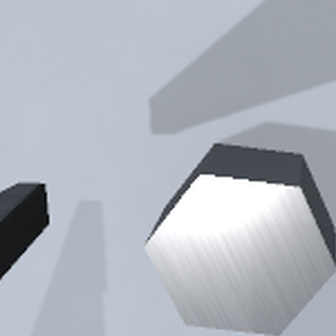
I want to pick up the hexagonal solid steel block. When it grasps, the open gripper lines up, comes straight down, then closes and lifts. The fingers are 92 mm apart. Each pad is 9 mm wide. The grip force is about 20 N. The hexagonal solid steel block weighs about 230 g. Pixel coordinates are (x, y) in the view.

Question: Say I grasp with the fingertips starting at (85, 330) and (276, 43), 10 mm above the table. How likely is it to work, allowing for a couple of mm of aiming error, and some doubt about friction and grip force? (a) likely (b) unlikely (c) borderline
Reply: c
